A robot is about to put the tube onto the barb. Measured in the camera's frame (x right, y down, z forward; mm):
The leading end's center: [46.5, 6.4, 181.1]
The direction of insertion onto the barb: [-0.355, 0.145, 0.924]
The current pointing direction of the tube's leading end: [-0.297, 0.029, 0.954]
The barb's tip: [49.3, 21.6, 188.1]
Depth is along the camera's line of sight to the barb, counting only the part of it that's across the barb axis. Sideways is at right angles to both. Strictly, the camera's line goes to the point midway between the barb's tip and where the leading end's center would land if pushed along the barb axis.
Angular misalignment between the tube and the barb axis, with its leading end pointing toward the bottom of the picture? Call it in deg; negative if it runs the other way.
-6
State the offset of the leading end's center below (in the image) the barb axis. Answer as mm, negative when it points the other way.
-15
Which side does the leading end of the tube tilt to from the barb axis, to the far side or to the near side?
Far side
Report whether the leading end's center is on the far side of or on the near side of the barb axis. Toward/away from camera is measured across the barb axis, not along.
Near side
